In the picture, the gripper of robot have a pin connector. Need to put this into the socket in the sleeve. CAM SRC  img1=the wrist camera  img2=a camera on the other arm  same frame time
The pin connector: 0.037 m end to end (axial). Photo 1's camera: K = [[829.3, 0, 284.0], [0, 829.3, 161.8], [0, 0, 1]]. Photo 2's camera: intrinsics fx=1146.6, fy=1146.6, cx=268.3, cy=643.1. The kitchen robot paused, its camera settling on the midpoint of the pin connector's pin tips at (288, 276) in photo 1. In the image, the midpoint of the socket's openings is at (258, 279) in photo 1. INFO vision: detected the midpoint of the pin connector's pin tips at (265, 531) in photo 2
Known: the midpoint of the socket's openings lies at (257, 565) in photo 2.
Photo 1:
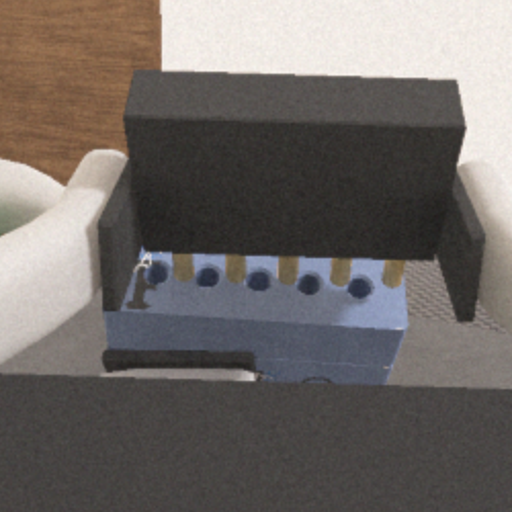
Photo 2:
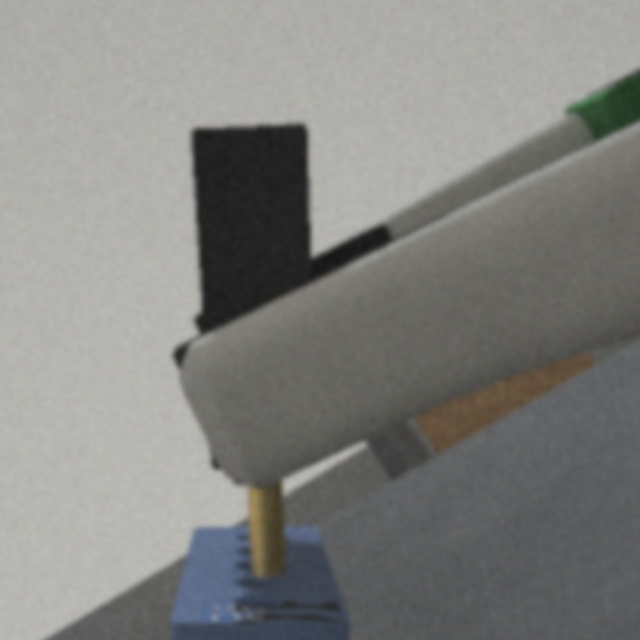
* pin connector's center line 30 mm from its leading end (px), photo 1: (293, 136)
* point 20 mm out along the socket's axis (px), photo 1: (267, 198)
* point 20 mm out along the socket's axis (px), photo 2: (255, 361)
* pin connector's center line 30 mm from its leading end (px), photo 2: (251, 224)
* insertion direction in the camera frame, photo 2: [0.01, 0.96, 0.27]
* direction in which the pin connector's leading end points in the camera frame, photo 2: [0.04, 0.94, 0.33]
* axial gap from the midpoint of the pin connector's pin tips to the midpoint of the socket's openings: 2.7 mm
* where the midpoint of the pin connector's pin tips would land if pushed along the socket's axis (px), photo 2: (265, 556)
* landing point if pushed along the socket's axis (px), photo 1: (286, 286)
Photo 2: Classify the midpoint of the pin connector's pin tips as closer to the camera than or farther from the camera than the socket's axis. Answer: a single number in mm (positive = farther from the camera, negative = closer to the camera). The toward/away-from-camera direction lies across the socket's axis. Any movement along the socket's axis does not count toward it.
4.5
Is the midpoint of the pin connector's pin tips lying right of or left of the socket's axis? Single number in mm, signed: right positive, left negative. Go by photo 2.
0.9
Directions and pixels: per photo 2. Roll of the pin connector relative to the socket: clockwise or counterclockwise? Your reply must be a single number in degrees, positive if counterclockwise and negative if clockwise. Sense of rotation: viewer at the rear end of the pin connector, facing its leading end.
0
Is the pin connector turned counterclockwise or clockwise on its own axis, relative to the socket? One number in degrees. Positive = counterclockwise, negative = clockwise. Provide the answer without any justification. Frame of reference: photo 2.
0
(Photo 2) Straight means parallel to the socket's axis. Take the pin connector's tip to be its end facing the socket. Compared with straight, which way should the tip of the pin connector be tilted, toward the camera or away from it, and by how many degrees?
Toward the camera, 4°
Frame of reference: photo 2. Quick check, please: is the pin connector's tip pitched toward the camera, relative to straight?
No
